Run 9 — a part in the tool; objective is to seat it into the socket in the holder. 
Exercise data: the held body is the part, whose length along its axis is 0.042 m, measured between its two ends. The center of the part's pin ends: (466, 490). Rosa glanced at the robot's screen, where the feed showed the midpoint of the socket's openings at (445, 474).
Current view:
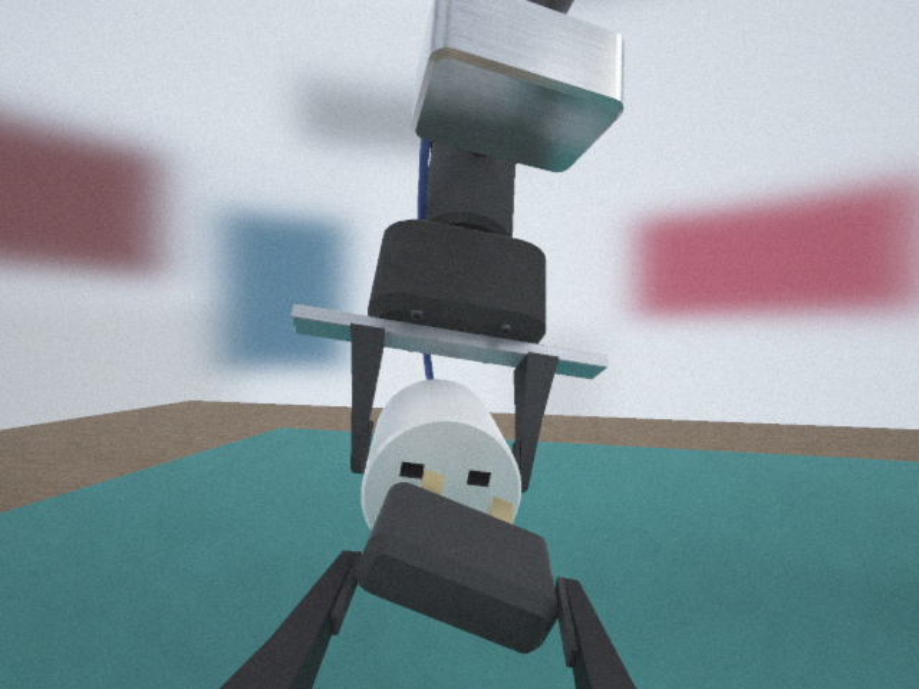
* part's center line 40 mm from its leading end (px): (455, 596)
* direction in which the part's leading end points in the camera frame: [0.07, -0.24, 0.97]
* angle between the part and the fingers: 0°
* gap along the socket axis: 9.3 mm
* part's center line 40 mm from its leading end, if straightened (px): (488, 580)
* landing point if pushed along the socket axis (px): (463, 476)
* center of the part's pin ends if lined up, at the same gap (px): (447, 488)
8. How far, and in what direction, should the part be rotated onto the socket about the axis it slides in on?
12 degrees counterclockwise
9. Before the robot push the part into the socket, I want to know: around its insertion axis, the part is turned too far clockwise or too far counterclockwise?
Too far clockwise
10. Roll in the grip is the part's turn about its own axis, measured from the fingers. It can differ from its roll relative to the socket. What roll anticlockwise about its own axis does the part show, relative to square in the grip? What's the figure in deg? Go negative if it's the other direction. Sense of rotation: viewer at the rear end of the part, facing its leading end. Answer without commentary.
-17
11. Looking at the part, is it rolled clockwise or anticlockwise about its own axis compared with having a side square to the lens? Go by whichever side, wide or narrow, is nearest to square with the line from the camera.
clockwise
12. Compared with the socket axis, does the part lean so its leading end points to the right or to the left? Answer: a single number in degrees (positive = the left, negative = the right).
-11
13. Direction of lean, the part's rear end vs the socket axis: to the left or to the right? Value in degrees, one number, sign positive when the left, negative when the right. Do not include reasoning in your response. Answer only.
11
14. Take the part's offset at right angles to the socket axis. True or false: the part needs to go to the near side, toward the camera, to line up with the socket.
True
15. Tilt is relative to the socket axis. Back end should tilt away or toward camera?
toward
